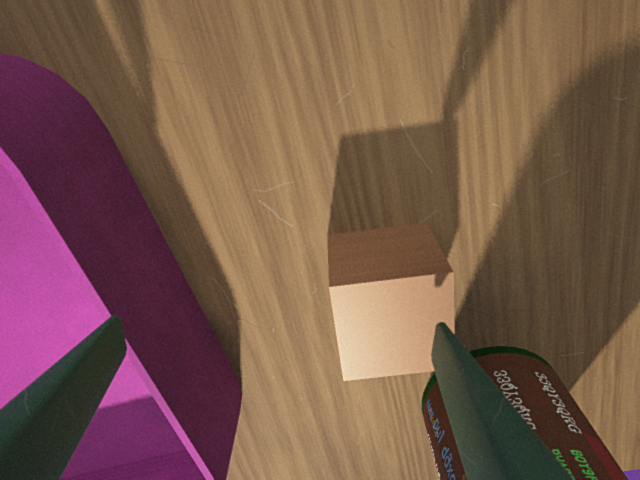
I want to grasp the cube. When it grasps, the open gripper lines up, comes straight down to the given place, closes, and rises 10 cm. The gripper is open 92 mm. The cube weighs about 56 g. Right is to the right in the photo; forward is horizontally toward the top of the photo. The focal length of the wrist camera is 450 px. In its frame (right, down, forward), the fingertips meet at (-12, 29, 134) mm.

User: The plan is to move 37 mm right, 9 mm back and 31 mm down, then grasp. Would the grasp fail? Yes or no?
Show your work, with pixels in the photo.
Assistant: Open fingertips: (263, 300) and (513, 305)
Their height above the table: 24 mm
Way in: clear.
The fingers overlap it by 16 mm from their tips.
Width at the pads: 42 mm
Once gripped, the pads press on it about 10° from head-on.
Weight: about 56 g
Center of mass: (387, 297), 0 mm horizontally from the middle of where it's gripped
The pads can hold that.
Answer: No

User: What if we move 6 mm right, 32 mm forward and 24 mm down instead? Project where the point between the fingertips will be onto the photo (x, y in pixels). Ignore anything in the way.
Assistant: (301, 207)

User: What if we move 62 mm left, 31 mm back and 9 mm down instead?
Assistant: (105, 391)

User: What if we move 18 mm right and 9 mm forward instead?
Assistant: (338, 310)

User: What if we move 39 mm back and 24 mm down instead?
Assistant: (288, 379)
